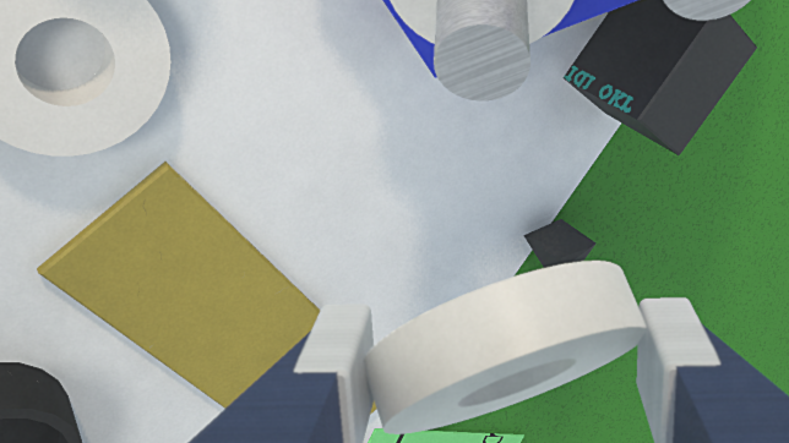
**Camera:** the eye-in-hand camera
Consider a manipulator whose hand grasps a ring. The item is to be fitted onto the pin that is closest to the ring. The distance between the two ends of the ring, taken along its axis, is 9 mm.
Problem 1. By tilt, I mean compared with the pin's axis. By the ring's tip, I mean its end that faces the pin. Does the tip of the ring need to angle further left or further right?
Further right
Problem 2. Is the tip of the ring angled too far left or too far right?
Too far left
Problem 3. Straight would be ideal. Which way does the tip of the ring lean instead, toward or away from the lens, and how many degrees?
Toward the lens, 21°
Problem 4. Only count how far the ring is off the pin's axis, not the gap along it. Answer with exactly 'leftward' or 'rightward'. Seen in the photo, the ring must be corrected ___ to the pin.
leftward
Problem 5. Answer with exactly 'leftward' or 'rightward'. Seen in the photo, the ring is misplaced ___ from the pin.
rightward
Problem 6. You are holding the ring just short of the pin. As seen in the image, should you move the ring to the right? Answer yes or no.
No
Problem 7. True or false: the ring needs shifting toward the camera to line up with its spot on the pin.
True
